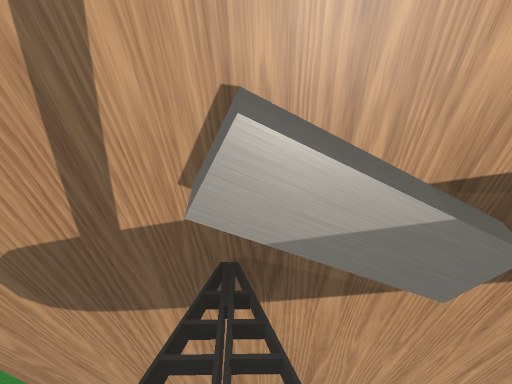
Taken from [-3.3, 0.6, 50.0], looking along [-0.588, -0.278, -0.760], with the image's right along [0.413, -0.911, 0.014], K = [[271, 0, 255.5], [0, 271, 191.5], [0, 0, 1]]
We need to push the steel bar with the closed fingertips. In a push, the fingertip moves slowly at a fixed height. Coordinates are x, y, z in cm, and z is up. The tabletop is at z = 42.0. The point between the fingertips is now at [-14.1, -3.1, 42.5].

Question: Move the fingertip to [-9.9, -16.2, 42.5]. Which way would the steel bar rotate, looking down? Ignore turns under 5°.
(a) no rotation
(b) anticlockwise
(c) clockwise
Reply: a
